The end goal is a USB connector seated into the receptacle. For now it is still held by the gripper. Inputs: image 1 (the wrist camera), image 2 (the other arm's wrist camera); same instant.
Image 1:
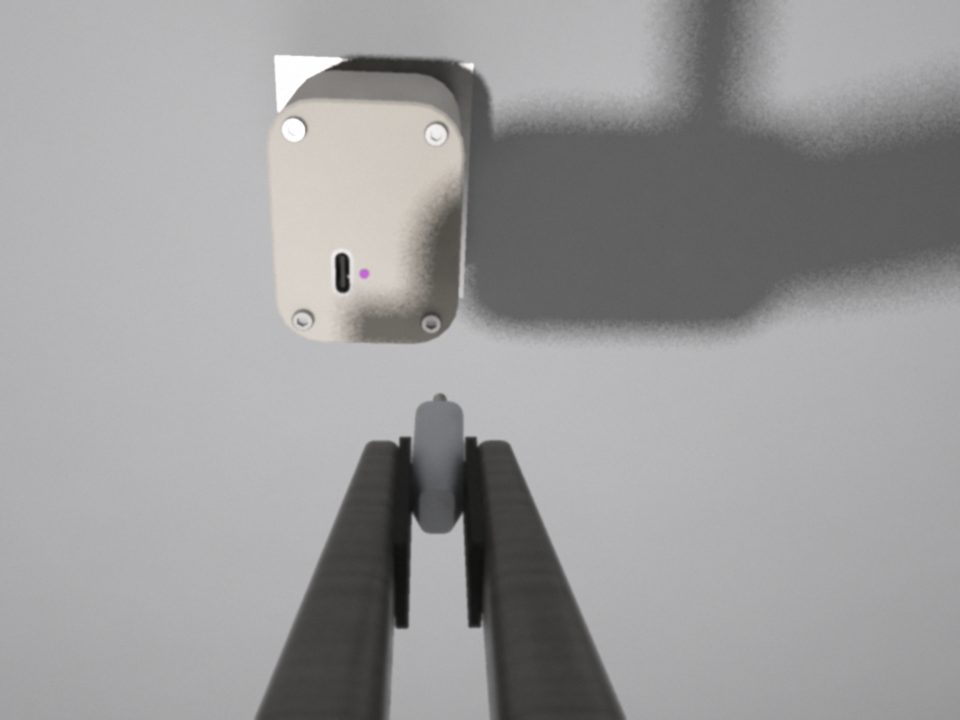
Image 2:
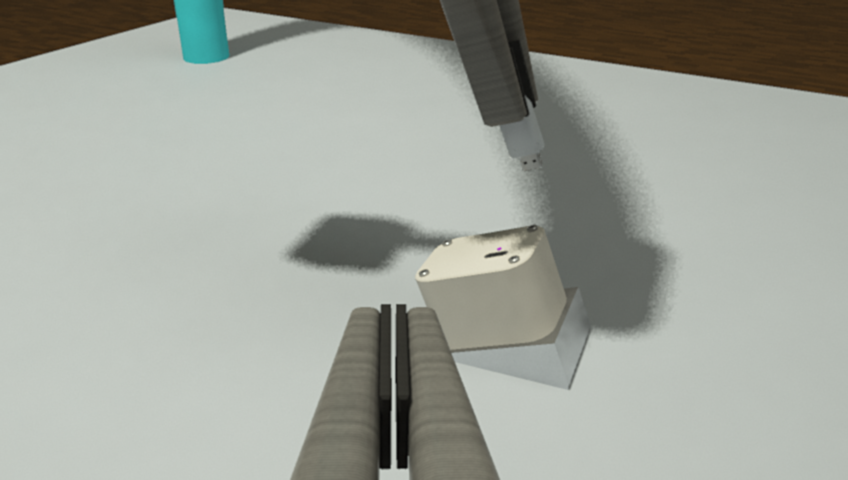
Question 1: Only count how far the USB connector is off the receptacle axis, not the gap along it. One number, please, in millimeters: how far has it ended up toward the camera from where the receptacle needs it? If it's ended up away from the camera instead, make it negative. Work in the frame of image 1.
-15.8 mm
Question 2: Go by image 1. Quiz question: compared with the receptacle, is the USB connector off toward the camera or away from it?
Away from it
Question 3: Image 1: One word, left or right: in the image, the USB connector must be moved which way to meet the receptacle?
left
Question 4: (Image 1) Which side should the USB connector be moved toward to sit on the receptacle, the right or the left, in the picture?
left
